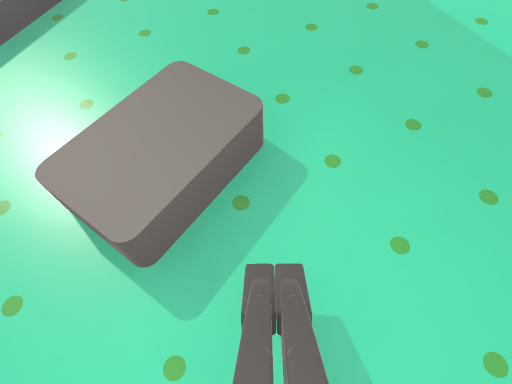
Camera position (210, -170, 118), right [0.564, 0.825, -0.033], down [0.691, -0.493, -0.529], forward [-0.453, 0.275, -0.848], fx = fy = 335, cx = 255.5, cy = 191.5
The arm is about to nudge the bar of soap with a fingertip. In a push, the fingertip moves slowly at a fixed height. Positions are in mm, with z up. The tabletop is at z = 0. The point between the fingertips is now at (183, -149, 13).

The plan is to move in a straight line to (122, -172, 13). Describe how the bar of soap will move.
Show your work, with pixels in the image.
The push goes from (274, 273) to (132, 181).
In the image, it goes mostly left.
The center of mass is at (163, 154).
The push's line passes below the center of mass.
Pushing left, below the center of mass, turns it clockwise.
Answer: It slides, and turns clockwise by about 30° (seen from above).
